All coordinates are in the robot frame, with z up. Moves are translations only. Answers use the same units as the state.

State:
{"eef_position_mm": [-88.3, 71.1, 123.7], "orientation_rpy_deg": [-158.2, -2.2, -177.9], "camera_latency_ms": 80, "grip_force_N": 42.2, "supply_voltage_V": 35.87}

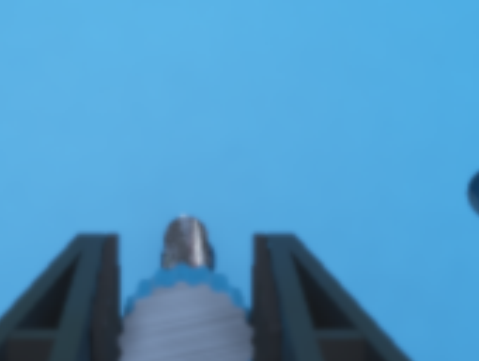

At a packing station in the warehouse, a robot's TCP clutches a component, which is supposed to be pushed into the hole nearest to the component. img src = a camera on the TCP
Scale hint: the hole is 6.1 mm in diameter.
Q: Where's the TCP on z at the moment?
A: 123.7 mm
